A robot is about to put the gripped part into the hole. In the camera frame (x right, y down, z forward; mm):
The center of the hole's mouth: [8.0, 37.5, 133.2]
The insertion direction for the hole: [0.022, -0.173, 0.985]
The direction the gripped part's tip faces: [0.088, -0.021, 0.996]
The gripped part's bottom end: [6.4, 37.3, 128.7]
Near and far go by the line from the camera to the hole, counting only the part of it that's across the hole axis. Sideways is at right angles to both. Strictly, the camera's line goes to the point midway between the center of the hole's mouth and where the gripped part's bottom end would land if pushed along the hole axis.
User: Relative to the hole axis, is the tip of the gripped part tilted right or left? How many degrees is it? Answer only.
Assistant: 3.2° right

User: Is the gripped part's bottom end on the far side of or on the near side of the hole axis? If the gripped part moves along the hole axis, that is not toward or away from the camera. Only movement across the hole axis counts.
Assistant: near side

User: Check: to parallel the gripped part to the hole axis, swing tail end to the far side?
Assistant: yes

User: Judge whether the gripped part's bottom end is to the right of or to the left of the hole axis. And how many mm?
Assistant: 1.4 mm left
